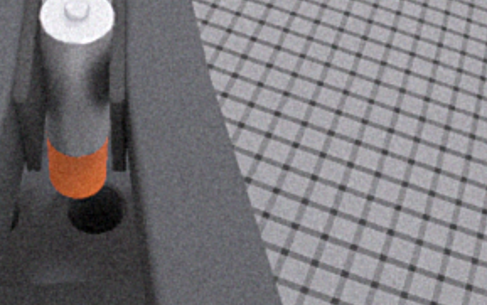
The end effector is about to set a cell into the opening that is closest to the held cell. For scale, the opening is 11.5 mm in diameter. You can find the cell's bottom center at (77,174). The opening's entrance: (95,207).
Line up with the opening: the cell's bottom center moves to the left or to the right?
Right
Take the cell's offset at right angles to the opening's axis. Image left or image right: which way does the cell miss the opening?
Image left
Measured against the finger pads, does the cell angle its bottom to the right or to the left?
Left
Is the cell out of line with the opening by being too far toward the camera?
No
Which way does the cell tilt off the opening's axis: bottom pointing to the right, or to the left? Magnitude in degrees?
Left, 2.4 degrees
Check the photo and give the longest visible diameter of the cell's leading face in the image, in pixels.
54 px
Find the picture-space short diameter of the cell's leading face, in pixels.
46 px
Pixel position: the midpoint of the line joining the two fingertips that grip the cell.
(79,30)
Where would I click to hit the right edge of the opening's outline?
(124,205)
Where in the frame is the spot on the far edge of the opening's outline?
(93,183)
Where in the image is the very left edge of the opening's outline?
(66,209)
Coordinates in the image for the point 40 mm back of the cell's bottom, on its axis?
(76,32)
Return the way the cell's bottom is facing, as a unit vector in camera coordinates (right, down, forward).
[-0.06, 0.70, 0.71]
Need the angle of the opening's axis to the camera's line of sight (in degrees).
29.8 degrees
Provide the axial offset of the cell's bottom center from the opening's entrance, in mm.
10.1 mm
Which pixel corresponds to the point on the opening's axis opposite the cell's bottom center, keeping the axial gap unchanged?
(93,180)
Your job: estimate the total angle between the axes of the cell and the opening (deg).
2.8 degrees
